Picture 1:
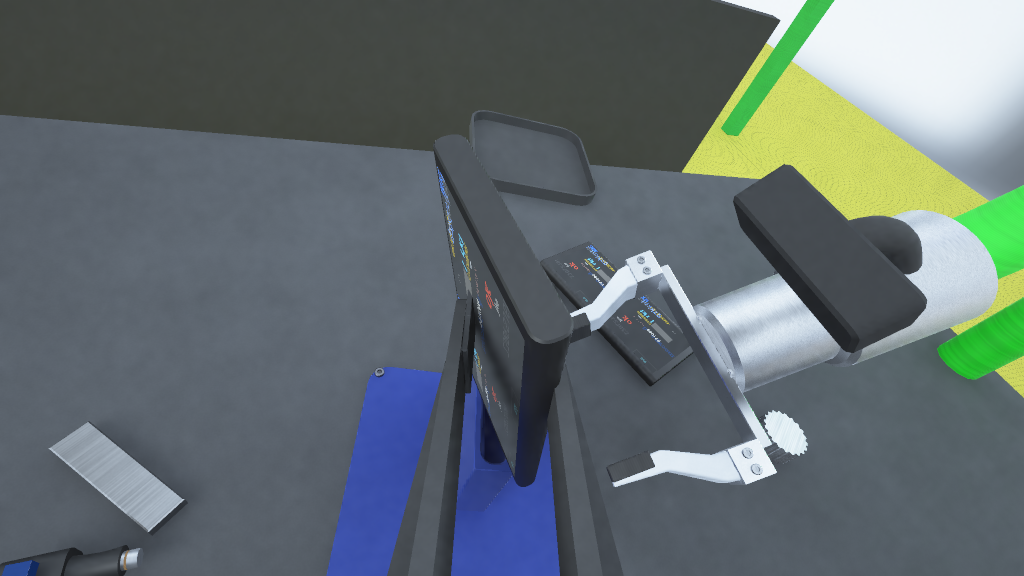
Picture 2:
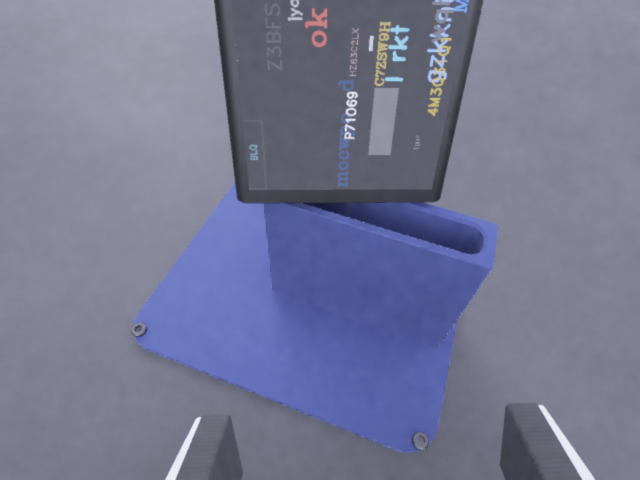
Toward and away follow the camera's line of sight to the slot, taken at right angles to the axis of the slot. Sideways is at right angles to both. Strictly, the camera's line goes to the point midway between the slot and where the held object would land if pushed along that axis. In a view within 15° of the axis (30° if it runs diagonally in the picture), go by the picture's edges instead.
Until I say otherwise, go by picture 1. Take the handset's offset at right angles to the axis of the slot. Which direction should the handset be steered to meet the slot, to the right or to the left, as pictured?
It should be steered to the left.
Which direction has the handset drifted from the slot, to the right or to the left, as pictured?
It has drifted to the right.
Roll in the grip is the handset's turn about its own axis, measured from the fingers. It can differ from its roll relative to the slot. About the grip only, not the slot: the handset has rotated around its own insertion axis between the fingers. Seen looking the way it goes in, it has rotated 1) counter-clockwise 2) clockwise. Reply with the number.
1
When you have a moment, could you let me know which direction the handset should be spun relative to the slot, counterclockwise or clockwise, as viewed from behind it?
Clockwise
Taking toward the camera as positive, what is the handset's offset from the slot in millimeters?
11.4 mm
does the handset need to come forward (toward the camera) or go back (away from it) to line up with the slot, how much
back, 11.4 mm
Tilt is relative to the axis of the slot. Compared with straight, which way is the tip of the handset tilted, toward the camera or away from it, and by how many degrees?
Away from the camera, 13°
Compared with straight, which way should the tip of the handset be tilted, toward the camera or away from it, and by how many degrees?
Toward the camera, 13°
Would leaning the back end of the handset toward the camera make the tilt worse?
Yes
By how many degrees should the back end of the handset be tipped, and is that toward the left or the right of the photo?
10°, toward the right.
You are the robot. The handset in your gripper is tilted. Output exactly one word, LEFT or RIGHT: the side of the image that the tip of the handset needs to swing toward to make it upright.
LEFT
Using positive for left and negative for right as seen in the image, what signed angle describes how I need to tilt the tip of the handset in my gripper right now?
10°
